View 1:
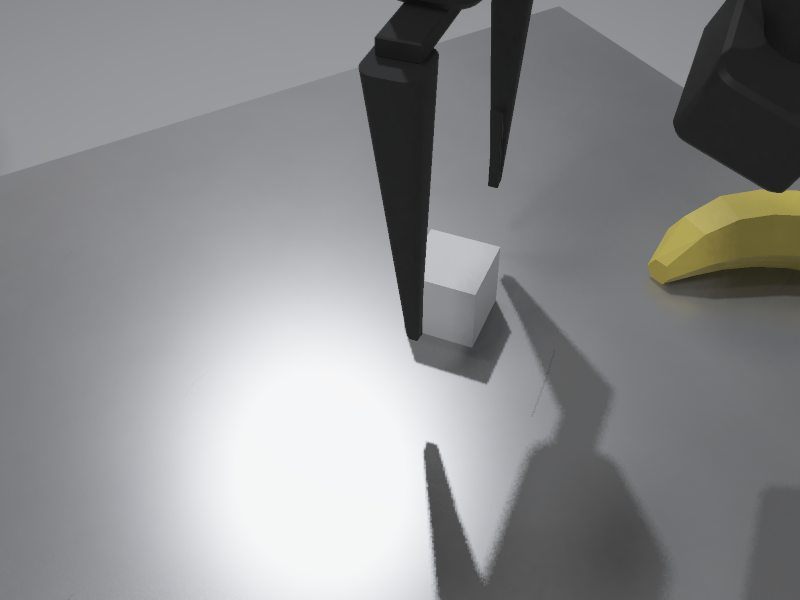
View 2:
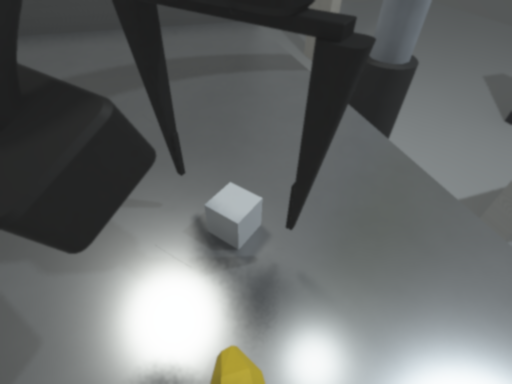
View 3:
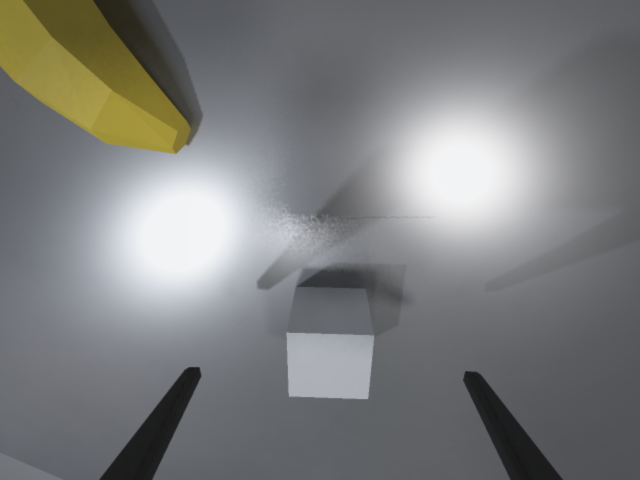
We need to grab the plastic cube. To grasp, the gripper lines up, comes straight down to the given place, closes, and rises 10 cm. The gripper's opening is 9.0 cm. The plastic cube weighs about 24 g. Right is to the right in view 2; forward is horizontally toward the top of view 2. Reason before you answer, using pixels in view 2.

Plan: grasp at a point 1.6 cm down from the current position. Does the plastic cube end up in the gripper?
Open fingertips: (186, 190) and (284, 240)
Their height above the table: 1.9 cm
Way in: clear.
The fingers overlap it by 1.1 cm from their tips.
Width at the pads: 2.9 cm
Once gripped, the pads press on it head-on.
Weight: about 24 g
Center of mass: (234, 215), 0.3 cm horizontally from the middle of where it's gripped
The pads can hold that.
Answer: Yes
